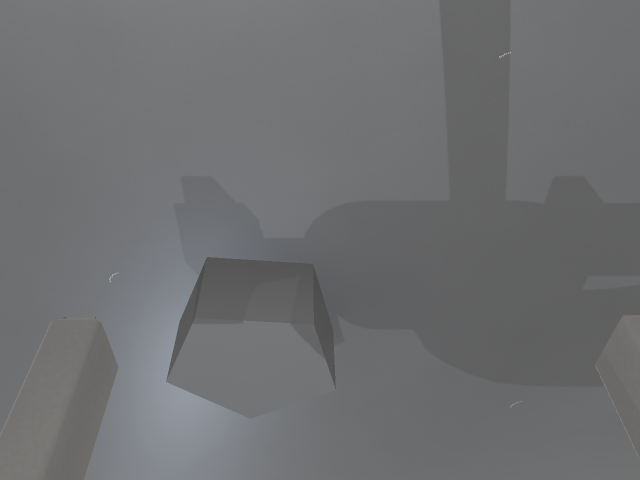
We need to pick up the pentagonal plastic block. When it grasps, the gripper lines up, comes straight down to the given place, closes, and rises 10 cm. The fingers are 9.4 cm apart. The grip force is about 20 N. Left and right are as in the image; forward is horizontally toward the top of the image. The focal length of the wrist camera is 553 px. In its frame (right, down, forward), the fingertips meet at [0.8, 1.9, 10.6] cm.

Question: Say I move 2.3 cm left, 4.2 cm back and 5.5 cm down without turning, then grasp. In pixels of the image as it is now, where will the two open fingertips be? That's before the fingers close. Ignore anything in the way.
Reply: [119, 284] and [418, 283]

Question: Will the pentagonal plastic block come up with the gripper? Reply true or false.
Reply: true
